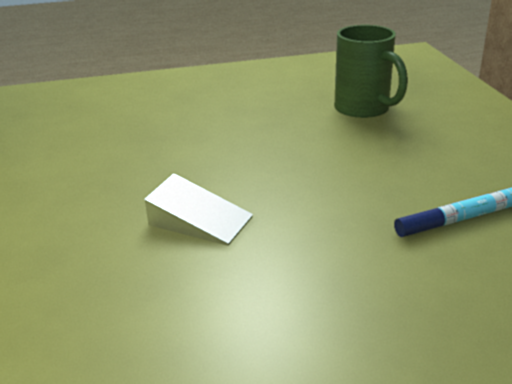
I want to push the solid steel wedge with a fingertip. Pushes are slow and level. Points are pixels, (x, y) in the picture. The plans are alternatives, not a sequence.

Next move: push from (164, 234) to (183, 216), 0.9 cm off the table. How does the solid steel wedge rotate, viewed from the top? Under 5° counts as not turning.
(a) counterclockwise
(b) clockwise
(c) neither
c

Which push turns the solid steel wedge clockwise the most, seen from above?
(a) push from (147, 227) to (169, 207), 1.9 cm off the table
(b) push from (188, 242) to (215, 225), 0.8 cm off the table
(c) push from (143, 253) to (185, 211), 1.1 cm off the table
(a)

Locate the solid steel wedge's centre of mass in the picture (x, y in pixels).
(189, 209)

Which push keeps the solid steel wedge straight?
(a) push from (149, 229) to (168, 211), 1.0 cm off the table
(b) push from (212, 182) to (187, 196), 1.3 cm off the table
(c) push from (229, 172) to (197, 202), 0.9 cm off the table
(c)

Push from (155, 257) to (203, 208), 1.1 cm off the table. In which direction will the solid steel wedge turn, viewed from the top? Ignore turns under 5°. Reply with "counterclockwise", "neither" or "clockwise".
counterclockwise

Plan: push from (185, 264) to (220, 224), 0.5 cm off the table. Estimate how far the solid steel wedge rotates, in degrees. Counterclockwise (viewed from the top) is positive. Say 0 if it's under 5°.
29
